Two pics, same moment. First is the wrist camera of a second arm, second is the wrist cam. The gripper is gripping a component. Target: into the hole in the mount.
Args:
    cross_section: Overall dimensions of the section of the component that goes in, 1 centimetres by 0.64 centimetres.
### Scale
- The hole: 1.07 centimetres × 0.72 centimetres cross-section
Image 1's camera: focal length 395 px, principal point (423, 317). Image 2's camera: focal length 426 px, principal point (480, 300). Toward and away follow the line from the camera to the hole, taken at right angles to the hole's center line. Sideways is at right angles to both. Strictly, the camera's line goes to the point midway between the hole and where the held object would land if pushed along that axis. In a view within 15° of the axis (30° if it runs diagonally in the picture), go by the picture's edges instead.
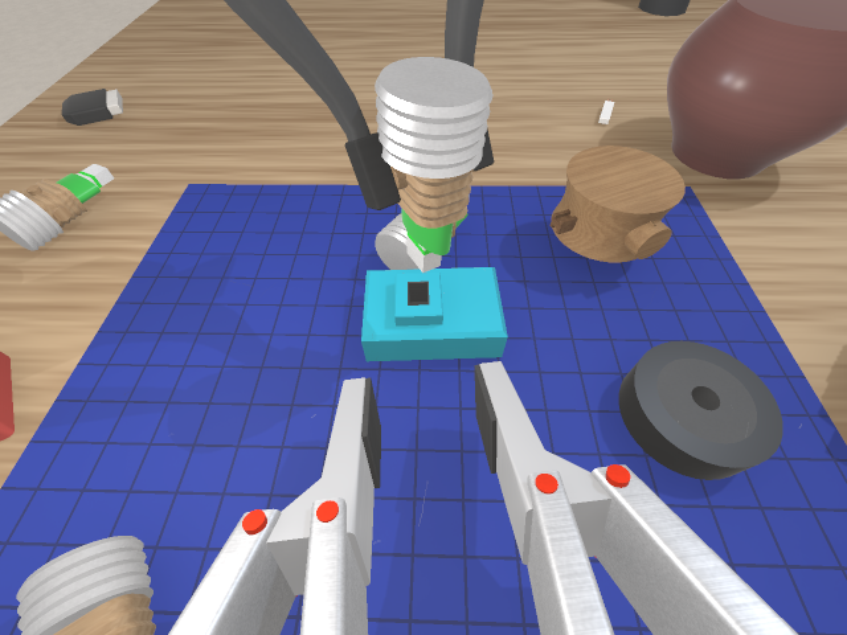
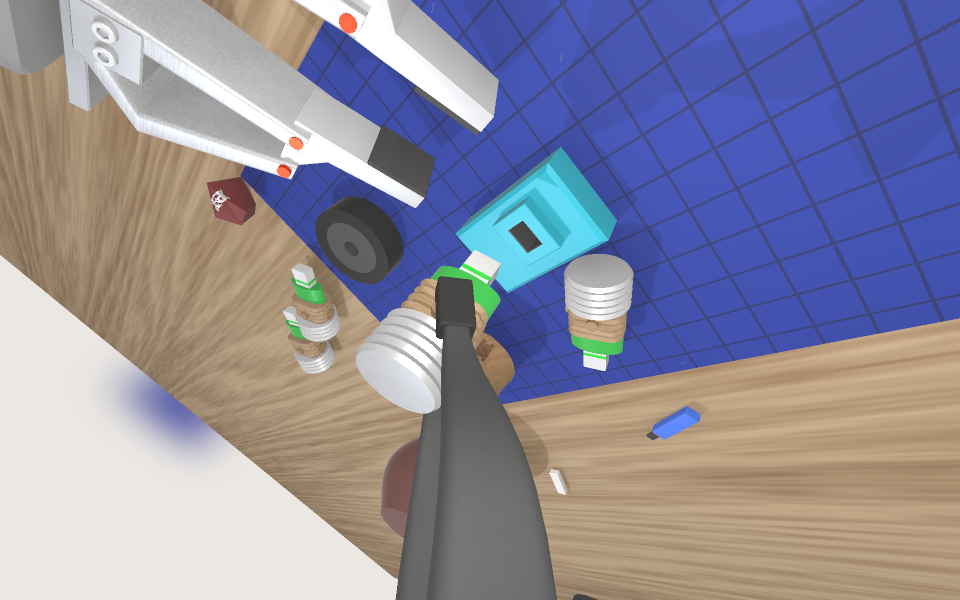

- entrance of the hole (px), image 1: (418, 293)
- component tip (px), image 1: (423, 260)
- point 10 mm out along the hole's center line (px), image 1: (417, 275)
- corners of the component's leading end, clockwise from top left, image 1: (407, 254), (424, 247), (439, 266), (422, 273)
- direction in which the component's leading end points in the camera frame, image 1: [-0.04, 0.60, 0.80]
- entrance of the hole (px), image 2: (525, 237)
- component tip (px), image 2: (486, 262)
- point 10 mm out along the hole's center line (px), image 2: (515, 251)
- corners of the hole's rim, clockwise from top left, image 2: (509, 230), (522, 221), (541, 243), (527, 252)
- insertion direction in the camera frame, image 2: [0.42, -0.61, 0.67]
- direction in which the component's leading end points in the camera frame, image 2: [0.45, -0.64, 0.63]
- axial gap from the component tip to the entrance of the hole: 23.1 mm
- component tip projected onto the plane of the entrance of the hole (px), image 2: (511, 228)
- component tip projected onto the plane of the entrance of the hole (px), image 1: (424, 304)

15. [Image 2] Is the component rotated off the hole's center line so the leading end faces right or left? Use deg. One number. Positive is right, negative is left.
0

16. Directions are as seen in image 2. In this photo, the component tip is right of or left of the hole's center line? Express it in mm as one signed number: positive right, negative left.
-5.9

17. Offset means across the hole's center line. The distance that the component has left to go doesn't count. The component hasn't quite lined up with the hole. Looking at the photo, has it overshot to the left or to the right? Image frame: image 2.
It has overshot to the left.

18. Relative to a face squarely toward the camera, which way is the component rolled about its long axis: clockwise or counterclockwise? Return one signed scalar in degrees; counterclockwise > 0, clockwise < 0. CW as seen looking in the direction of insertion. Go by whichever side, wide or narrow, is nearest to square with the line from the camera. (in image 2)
14

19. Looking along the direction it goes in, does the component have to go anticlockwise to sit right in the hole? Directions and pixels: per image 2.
No

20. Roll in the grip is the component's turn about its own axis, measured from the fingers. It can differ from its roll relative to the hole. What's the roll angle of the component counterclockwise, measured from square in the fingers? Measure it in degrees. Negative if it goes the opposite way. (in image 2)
0

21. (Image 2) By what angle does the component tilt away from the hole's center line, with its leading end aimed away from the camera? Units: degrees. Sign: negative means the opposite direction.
-3

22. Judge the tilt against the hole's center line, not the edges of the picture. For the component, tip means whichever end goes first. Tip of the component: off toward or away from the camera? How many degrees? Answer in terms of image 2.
Toward, 3°
